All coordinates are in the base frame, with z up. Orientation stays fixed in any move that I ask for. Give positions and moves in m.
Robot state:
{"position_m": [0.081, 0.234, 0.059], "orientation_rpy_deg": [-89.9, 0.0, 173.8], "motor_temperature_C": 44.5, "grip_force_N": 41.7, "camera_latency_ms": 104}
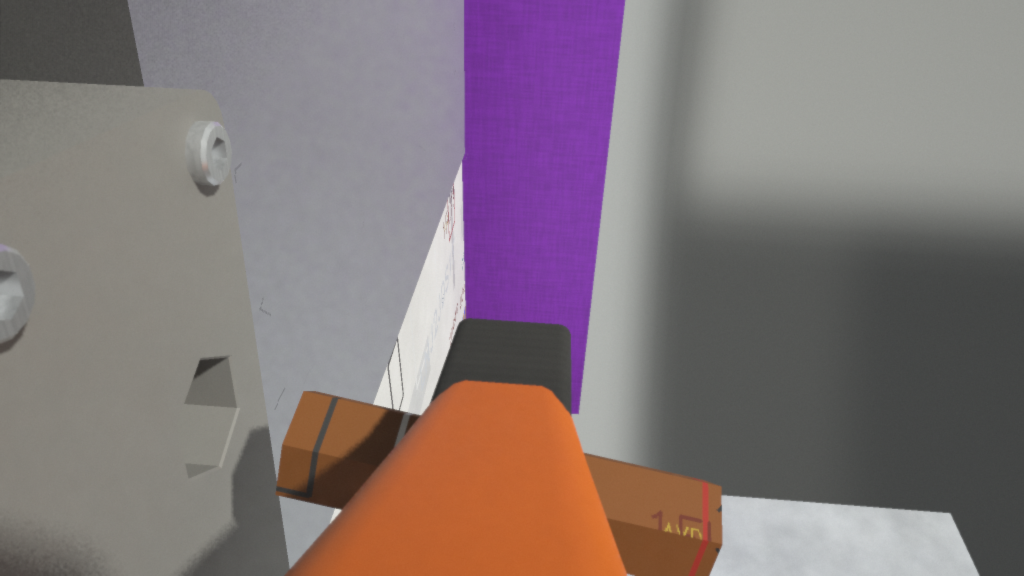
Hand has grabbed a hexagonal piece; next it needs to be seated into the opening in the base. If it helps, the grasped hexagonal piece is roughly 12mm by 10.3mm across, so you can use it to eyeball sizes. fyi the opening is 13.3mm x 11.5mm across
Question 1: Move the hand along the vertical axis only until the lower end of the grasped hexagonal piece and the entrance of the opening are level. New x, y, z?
[0.081, 0.234, 0.050]

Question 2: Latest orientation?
[-89.9, 0.0, 173.8]

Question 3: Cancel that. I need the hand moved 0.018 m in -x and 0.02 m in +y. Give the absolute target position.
[0.063, 0.254, 0.059]
